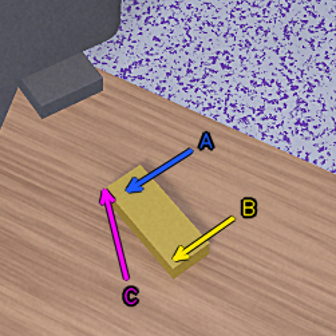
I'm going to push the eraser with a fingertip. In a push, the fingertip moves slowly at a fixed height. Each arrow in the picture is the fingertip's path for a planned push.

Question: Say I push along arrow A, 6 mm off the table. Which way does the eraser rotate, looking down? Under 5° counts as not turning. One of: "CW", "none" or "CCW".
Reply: CCW
